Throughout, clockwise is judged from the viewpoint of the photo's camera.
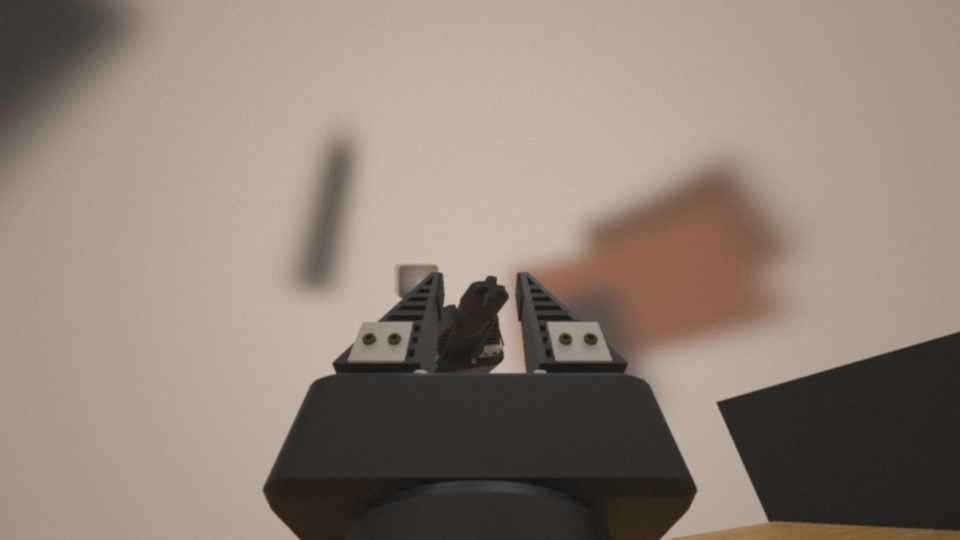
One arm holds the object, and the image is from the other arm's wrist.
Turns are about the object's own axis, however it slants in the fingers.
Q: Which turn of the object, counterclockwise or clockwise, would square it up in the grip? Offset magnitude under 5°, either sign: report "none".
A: counterclockwise
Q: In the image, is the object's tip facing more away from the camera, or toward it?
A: toward
